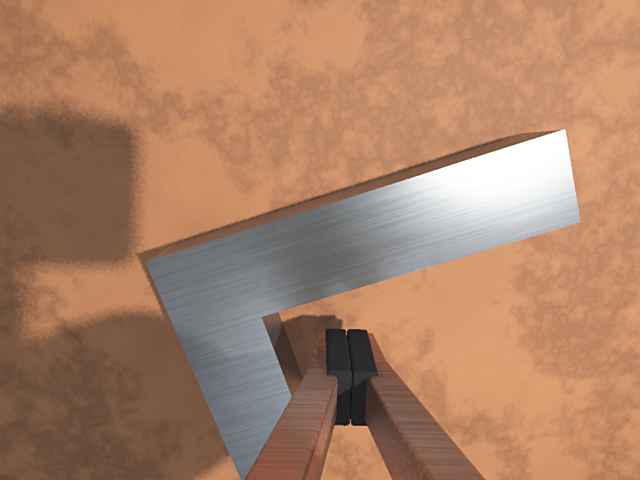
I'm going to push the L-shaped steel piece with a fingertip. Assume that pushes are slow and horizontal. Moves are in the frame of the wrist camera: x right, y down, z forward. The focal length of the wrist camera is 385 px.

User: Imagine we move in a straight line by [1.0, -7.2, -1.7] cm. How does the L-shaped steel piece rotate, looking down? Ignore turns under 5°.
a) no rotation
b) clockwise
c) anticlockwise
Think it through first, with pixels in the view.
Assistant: The push goes from [345, 351] to [382, 135].
In the view, it goes mostly up.
The center of mass is at [322, 287]. Projected to the push's height, it's at [322, 295].
The push's line passes right of the center of mass.
Pushing up, right of the center of mass, turns it counterclockwise.
Answer: c
